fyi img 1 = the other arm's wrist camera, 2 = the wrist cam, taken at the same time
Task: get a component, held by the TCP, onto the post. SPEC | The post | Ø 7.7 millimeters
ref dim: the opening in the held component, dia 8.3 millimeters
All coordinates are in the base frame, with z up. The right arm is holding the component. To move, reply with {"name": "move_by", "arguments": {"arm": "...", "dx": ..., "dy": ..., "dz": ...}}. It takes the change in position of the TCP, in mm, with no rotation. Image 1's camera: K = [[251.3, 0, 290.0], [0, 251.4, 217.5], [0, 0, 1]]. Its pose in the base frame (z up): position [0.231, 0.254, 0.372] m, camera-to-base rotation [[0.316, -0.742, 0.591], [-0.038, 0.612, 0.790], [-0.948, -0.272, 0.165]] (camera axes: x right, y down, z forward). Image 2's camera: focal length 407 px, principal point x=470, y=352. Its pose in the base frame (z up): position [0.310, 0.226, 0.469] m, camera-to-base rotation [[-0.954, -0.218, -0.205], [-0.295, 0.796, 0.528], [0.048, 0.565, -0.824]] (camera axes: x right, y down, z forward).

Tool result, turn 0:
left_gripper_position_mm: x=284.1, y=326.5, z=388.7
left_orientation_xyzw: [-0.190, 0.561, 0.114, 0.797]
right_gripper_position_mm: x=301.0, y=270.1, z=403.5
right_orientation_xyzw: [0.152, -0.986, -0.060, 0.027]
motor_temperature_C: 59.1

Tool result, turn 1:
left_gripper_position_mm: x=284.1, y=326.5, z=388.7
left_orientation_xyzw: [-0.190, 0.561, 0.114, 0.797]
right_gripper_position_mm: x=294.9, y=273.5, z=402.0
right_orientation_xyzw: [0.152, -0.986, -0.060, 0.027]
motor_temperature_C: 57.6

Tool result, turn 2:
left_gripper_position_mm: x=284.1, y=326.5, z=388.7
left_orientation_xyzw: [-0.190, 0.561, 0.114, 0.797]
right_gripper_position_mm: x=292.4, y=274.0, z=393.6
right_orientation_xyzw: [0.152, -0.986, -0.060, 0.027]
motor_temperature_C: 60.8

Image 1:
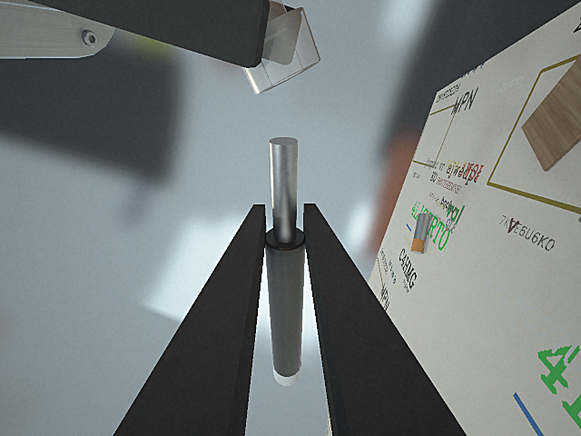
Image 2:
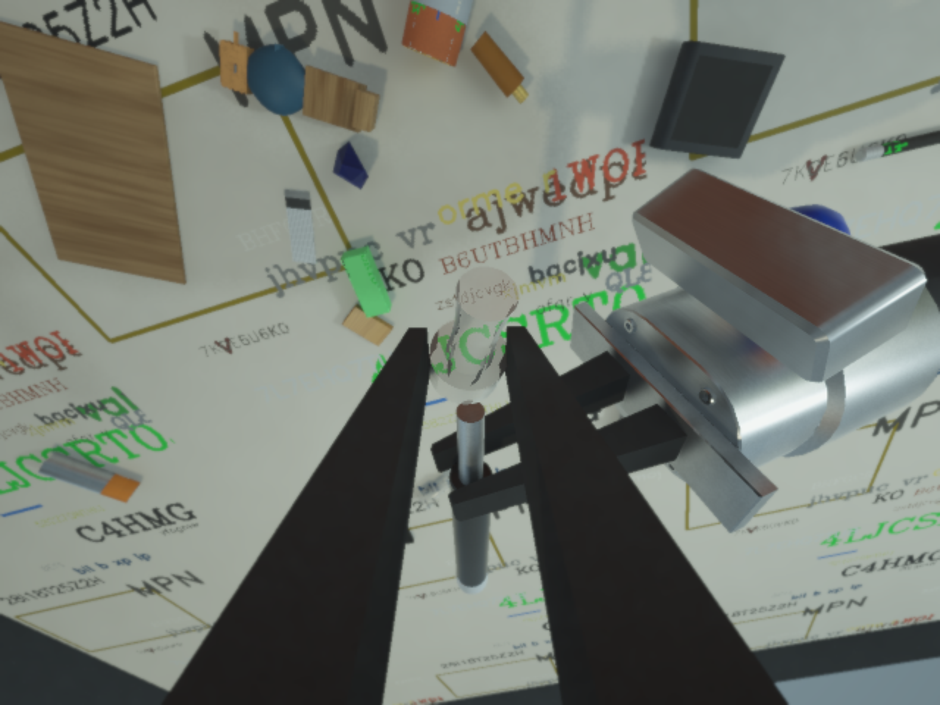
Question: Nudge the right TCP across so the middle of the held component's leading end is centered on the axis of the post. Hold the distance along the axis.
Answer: {"name": "move_by", "arguments": {"arm": "right", "dx": -1.4, "dy": -0.3, "dz": 0.8}}
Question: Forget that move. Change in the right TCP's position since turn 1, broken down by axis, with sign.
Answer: x=-2.5, y=0.5, z=-8.4
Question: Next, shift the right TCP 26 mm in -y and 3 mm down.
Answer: {"name": "move_by", "arguments": {"arm": "right", "dx": 0.0, "dy": -26.0, "dz": -3.0}}
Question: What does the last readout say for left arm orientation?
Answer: [-0.190, 0.561, 0.114, 0.797]
